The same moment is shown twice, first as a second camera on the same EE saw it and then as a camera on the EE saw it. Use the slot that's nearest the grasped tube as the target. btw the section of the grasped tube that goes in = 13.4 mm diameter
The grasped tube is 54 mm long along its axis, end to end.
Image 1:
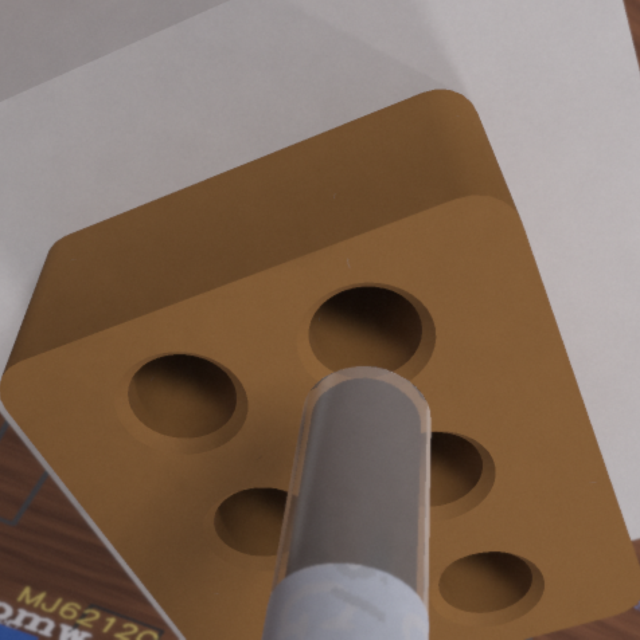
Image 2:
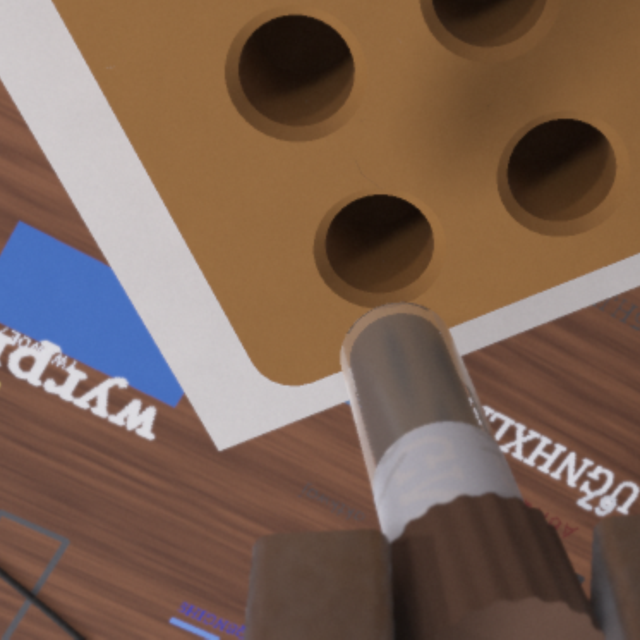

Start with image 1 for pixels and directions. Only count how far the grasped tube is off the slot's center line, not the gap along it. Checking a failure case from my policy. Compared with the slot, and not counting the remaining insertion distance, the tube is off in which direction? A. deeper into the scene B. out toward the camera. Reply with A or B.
B
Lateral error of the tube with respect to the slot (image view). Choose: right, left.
Left
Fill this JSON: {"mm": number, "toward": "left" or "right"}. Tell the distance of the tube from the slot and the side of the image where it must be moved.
{"mm": 0.8, "toward": "right"}
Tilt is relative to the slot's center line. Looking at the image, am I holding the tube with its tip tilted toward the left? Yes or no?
No
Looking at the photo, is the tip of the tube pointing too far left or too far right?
It's pointing too far right.
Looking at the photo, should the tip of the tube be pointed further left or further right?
It should be pointed further left.
